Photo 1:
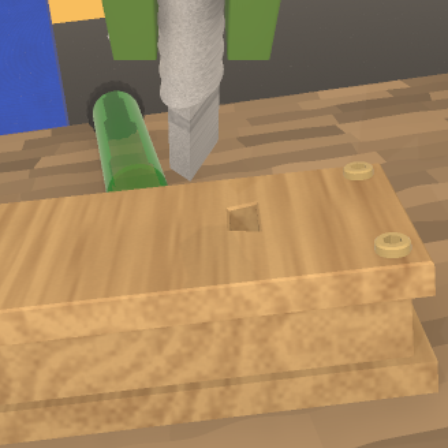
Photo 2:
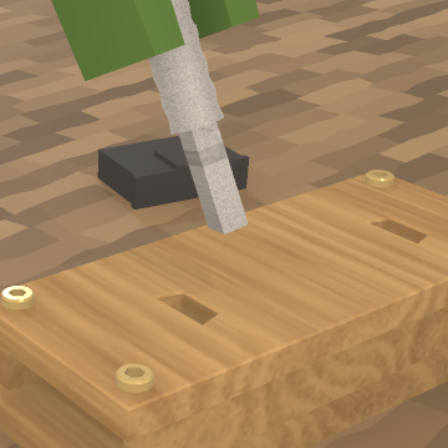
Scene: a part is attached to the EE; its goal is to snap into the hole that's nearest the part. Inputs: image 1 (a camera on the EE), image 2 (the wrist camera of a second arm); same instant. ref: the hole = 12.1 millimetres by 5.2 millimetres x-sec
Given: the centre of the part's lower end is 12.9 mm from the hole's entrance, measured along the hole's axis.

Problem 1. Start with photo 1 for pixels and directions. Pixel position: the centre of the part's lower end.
(192, 157)
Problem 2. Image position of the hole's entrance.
(243, 217)
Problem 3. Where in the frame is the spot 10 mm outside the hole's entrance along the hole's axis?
(238, 167)
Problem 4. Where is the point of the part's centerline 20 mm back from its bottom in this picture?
(192, 72)
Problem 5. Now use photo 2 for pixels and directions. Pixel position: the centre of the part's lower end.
(229, 227)
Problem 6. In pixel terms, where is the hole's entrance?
(190, 305)
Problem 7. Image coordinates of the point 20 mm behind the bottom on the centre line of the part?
(194, 116)
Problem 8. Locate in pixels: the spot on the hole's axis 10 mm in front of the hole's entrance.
(193, 253)
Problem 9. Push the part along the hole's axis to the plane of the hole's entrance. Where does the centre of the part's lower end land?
(223, 292)
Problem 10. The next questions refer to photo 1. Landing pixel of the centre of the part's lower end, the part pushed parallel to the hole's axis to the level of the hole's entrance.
(200, 222)
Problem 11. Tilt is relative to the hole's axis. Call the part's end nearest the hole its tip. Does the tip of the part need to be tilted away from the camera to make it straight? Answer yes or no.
no
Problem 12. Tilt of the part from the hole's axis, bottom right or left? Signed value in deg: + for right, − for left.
-5
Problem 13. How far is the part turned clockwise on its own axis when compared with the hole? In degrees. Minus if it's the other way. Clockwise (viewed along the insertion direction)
27
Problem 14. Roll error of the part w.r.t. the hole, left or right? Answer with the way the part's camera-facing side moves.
left
